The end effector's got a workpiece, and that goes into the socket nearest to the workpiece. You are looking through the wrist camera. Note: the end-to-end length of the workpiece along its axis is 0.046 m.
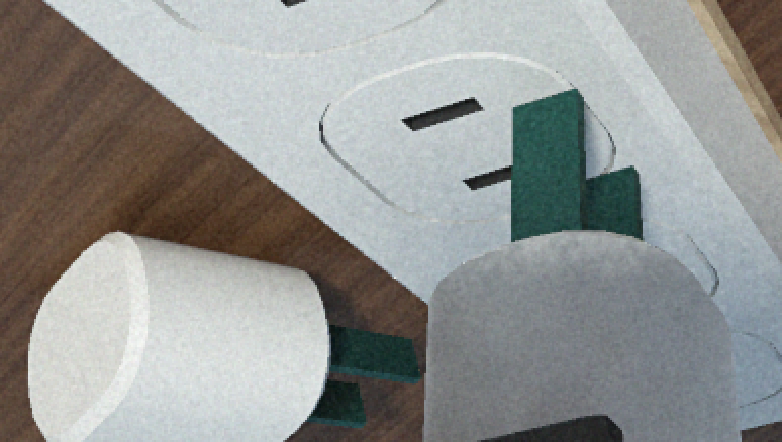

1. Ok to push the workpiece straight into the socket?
Not yet. Swing the workpiece's tail end 4.8 deg to the right and 6.5 deg away from the viewer, pivoting on its tip. Roll it 2.5 deg clockwise, as seen from its tail end. Move the workpiece 9.7 mm to the left and 2.8 mm away from the viewer. Then slide it straight in.

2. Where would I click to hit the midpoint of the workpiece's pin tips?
x=577, y=138

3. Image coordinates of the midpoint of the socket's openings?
x=472, y=146

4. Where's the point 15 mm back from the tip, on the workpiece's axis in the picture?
x=581, y=277

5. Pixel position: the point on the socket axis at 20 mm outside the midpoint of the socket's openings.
x=490, y=341

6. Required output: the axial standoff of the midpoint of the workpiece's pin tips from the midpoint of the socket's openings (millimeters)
2.1

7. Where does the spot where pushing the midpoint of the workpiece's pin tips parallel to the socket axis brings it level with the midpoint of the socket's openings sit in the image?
x=575, y=119
